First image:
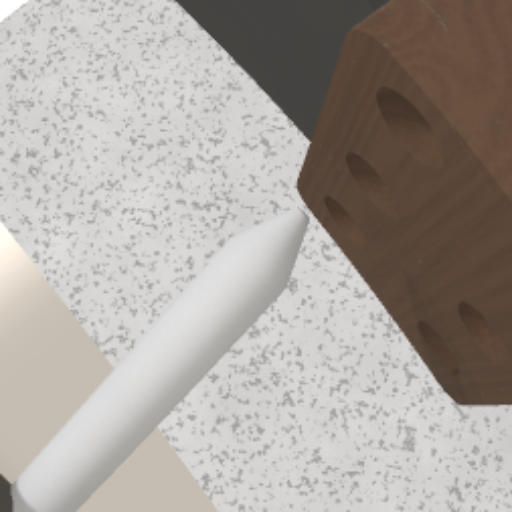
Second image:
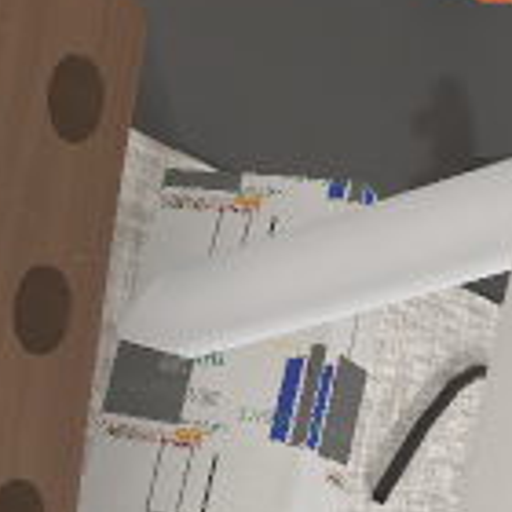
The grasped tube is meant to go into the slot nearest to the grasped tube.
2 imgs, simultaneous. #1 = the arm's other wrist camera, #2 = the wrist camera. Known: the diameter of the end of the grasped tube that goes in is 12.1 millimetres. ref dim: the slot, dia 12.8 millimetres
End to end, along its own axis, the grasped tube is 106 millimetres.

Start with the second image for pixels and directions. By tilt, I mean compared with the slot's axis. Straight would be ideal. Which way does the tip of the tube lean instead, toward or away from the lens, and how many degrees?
Away from the lens, 9°
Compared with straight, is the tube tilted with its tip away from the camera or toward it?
It's tilted with its tip away from the camera.
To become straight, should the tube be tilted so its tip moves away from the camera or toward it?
It should be tilted so its tip moves toward the camera.
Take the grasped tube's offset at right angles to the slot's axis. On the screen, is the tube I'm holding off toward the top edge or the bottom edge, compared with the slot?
bottom
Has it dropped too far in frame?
Yes
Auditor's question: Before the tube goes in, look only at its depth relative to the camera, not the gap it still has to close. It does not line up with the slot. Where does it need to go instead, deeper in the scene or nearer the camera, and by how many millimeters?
Nearer the camera, 2.9 mm
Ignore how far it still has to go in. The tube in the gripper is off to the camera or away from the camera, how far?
Away from the camera, 2.9 mm.
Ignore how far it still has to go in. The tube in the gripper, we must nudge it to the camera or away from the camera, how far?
To the camera, 2.9 mm.
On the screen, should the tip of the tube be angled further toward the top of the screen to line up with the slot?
Yes
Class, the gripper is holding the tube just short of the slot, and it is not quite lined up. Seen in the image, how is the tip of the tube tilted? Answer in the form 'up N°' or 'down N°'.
down 17°
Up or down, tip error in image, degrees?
Down 17°
